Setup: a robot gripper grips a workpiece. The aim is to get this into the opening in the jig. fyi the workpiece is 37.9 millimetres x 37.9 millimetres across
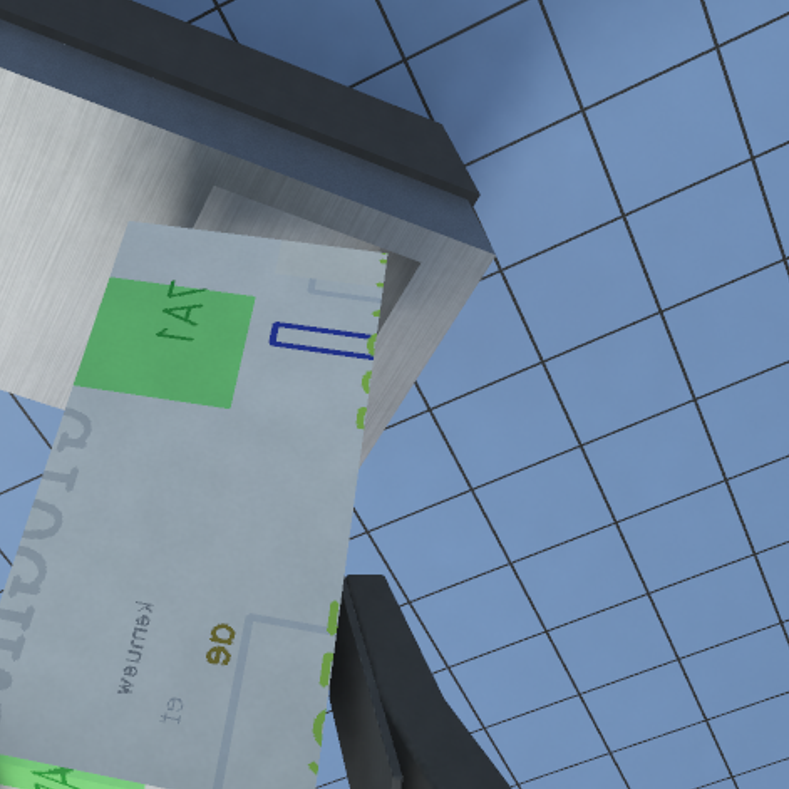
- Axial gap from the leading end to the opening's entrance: 21.3 mm
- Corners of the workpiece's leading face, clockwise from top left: (133, 221), (383, 252), (360, 414), (142, 381)
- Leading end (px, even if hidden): (252, 322)
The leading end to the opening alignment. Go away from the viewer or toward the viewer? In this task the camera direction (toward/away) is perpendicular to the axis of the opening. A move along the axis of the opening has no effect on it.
Away
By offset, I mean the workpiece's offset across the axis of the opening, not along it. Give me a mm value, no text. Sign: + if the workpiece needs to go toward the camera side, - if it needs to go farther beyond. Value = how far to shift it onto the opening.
-13.0
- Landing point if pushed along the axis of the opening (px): (240, 255)
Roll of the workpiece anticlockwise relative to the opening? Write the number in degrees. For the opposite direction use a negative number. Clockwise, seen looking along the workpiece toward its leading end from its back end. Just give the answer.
23
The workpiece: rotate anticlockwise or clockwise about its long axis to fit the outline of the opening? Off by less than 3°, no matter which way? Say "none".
Clockwise
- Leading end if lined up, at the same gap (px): (283, 385)
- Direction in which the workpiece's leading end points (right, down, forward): [0.23, -0.72, 0.66]
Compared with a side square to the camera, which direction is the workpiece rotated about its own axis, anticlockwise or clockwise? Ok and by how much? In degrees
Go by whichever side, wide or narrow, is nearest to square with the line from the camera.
7° anticlockwise
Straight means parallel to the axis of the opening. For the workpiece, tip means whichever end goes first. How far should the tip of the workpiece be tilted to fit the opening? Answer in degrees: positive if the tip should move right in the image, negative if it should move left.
-17°
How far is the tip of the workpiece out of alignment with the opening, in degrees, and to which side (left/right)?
17 degrees, right
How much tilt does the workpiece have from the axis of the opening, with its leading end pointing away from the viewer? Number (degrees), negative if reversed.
-12
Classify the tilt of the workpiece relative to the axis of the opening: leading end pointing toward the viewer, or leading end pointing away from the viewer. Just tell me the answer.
Toward
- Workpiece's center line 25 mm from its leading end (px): (224, 448)
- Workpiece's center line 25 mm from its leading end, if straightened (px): (269, 418)
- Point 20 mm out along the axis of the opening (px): (282, 381)
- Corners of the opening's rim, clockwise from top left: (213, 185), (421, 262), (318, 431), (124, 367)
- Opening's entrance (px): (269, 316)
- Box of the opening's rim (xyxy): [124, 185, 421, 431]
